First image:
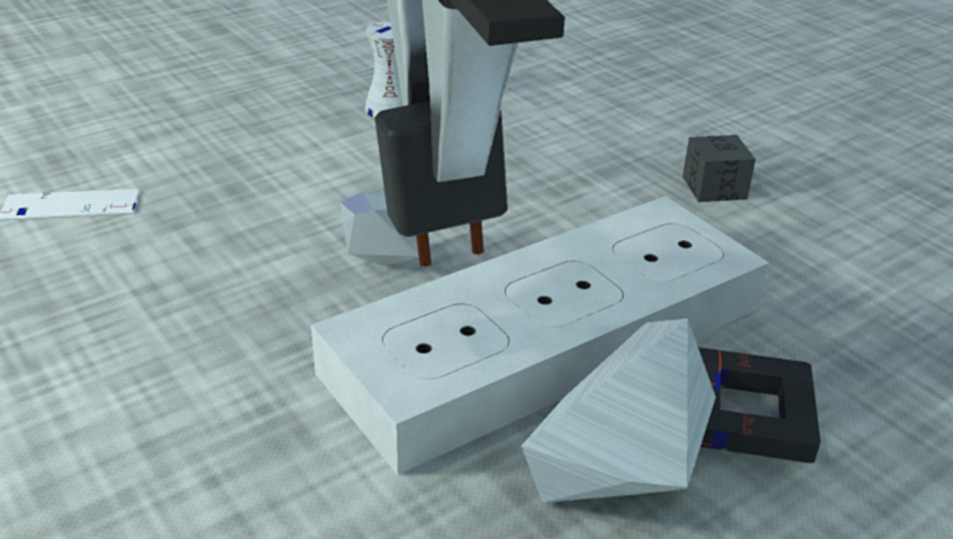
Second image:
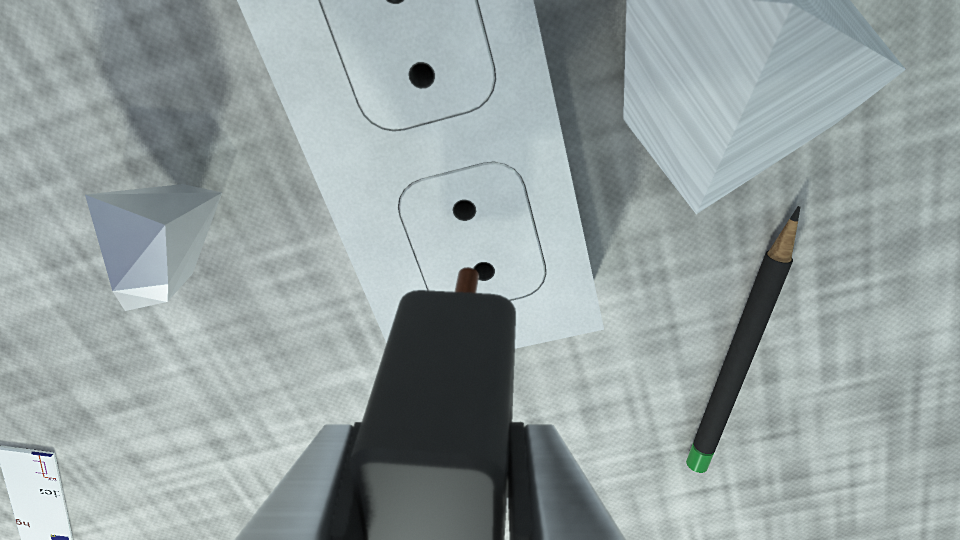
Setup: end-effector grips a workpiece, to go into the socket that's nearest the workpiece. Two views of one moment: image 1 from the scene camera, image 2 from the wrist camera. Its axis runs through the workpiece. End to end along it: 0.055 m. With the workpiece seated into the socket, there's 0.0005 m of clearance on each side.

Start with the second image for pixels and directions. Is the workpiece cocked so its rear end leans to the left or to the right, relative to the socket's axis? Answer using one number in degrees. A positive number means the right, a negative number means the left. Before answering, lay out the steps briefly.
Tip at x=469, y=310
50 mm back along its center line: x=434, y=514
If it were straight, that would be at x=464, y=500
The difference has a component of 29.4 px to the left
At about 6.62 px/mm, that's 29.4 / 6.62 = 4.4 mm
Its rear end leans asin(4.4 / 50) = 5° that way, so its tip points to the right
Final answer: -5
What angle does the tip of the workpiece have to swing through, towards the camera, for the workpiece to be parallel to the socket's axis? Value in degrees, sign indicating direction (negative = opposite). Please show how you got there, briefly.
If it were straight, the workpiece would be seen about 35° from end-on
It's seen about 39° from end-on
Its rear end leans 39 - 35 = 4° further from the camera, so its tip points nearer to the camera
Final answer: -4
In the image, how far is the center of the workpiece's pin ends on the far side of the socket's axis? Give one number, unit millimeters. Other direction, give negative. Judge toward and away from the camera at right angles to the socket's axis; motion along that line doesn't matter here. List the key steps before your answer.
The second image: tip at x=469, y=310, socket at x=474, y=241
The first image: tip at x=452, y=258, socket at x=446, y=339
Let g be the gap along the axis, d the offset away from the second image's camera, and s the offset to the right in the second image
s ≈ -0.9 mm
In the second image it looks 14.8 mm out along the axis: 0.48 g + 0.88 d = 14.8
In the first image it looks 27.9 mm out along the axis: 0.78 g - 0.18 d - 0.6 s = 27.9
Solving: g = 34.6 mm, d = -2.1 mm
Final answer: -2.1
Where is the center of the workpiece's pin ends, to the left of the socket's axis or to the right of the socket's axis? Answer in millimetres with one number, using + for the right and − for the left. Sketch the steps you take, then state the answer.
Tip at x=469, y=310, socket at x=474, y=241
Gap along the axis ≈ 34.7 mm
Pushed straight in, it lands at x=471, y=234
Its miss has a component of 3.2 px to the left
Scale that way ≈ 3.8 px/mm
Offset = 3.2 / 3.8 = 0.8 mm
Final answer: -0.8
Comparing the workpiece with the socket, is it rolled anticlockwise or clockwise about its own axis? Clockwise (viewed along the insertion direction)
Clockwise
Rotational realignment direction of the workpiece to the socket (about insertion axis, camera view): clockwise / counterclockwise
counterclockwise
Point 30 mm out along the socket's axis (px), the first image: x=446, y=272
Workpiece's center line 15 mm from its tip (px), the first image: x=448, y=220
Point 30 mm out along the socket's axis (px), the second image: x=473, y=305
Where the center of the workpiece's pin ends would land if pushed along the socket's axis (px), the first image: x=450, y=337
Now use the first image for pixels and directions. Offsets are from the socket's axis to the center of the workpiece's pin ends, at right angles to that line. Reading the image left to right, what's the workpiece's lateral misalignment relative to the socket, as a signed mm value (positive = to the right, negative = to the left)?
+1.7 mm
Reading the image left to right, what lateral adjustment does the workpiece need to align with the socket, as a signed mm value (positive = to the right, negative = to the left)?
-1.7 mm
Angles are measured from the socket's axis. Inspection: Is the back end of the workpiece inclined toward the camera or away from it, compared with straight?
The back end is inclined 4° away from the camera.
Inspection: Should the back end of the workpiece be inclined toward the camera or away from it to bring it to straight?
The back end should be inclined 4° toward the camera.
